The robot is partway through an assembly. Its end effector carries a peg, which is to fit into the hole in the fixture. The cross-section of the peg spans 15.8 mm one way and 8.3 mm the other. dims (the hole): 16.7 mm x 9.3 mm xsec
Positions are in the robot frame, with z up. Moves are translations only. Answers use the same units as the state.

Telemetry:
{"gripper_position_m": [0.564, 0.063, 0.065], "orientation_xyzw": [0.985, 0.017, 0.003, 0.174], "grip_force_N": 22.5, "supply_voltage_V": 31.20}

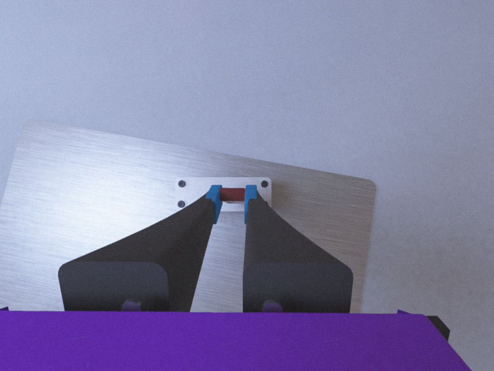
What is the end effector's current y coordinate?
0.063
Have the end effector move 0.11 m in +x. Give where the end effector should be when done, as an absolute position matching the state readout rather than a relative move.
[0.674, 0.063, 0.065]
